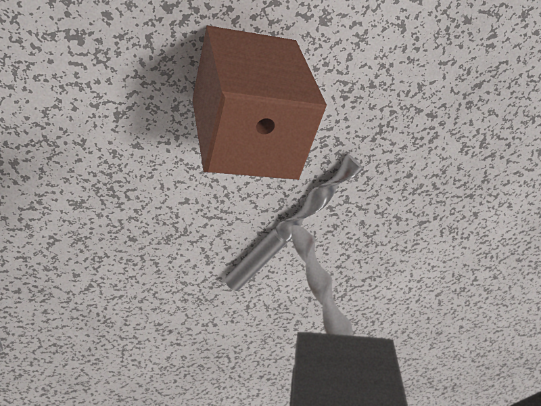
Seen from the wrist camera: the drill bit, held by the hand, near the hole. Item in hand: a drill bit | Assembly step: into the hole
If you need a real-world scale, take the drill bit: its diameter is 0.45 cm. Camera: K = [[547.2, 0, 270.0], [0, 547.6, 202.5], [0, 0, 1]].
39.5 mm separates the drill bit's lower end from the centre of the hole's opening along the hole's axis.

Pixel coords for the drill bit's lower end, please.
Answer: (299,230)
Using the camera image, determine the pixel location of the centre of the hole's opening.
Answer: (265,126)
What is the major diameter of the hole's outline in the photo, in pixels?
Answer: 19 px
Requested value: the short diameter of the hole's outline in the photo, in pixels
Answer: 15 px
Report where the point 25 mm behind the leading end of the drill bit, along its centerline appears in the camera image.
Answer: (336,322)
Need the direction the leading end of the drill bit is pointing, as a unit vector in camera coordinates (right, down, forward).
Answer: [-0.20, -0.58, 0.79]
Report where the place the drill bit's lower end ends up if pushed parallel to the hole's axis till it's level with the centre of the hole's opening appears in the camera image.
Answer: (265,121)
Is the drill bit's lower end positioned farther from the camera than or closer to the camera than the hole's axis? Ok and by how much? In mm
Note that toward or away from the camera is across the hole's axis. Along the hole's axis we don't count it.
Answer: closer, 1.6 mm
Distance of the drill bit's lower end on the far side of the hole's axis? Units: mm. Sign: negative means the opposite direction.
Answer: -1.6
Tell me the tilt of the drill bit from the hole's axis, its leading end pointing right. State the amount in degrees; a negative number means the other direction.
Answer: -2.8
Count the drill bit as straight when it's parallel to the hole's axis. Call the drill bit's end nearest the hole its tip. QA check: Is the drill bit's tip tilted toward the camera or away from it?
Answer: The tip is tilted 6.5° away from the camera.
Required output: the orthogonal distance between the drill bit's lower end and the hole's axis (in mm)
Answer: 1.7 mm
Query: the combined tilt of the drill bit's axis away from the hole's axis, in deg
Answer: 7.1 deg
